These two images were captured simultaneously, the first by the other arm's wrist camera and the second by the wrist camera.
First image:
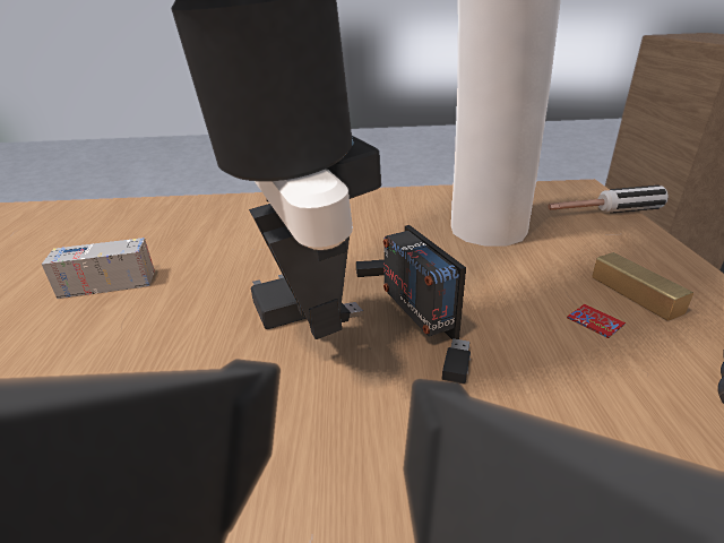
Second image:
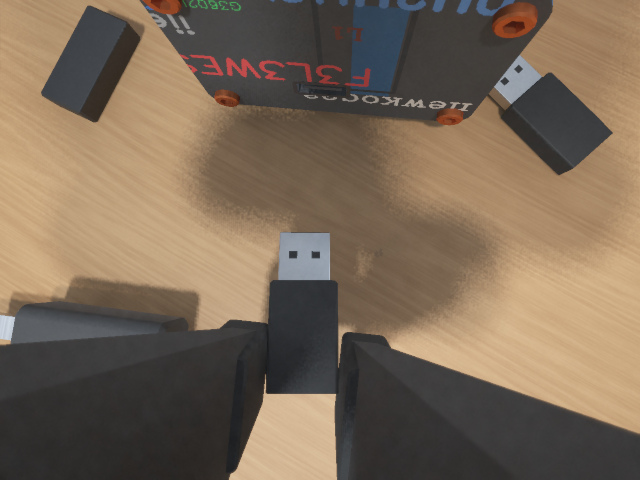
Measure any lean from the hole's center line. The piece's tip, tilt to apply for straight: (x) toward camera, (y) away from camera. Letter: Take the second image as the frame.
x
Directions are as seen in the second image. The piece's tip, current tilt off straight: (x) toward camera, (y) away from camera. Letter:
y
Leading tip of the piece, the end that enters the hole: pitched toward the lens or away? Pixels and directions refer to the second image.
Away
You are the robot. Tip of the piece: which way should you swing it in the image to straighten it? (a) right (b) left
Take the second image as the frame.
a
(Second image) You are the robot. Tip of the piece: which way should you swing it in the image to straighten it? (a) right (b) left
a
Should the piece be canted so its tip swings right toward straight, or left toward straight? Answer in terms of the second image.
Right
